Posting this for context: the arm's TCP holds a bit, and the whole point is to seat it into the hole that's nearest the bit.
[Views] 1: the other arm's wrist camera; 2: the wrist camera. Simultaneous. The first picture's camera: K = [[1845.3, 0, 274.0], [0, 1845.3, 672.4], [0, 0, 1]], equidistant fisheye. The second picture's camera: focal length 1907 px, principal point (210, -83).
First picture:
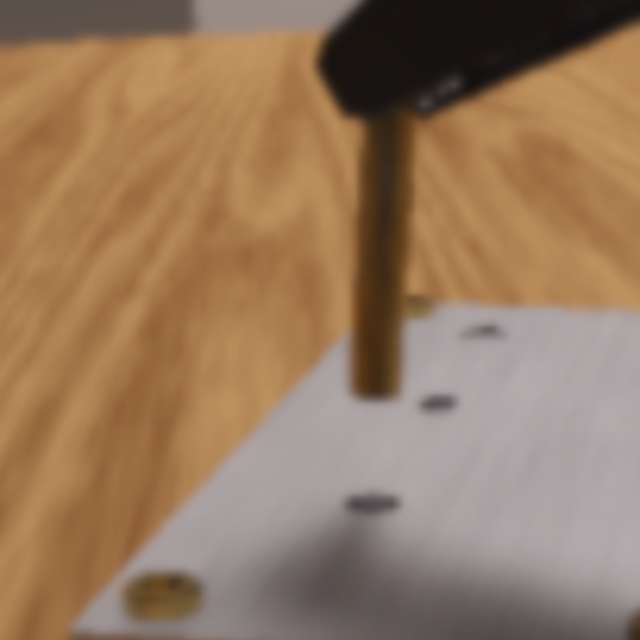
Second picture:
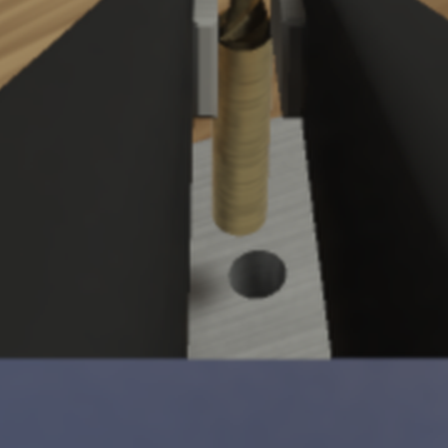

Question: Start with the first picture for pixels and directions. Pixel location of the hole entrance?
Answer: (372, 503)

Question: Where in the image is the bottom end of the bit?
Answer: (374, 398)

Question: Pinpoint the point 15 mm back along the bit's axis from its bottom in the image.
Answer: (383, 218)

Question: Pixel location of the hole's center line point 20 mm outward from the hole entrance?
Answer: (367, 273)

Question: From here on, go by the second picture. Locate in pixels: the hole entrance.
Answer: (257, 274)

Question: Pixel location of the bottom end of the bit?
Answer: (239, 216)

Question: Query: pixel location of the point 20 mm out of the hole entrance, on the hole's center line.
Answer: (233, 129)

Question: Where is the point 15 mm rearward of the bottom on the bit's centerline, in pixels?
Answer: (241, 103)

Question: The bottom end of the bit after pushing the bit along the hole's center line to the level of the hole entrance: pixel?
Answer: (250, 282)

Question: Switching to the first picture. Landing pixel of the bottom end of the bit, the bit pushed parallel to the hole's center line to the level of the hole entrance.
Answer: (376, 507)

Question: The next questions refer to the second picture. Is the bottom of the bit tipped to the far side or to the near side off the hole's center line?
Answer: far side

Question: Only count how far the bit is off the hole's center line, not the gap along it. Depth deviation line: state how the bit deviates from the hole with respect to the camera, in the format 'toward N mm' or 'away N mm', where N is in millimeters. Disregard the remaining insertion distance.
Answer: toward 0.7 mm

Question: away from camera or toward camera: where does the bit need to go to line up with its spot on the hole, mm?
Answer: away from camera, 0.7 mm

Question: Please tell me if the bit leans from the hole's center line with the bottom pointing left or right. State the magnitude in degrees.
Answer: 6° left

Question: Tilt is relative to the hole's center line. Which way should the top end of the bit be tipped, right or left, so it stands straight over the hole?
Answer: It should be tipped left.

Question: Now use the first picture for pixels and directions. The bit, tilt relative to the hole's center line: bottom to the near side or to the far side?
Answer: near side

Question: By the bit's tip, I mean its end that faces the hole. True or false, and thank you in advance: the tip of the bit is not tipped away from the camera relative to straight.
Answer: True

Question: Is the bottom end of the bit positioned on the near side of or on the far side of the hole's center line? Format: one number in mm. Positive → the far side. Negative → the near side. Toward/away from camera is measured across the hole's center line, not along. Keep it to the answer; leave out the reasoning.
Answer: -0.9
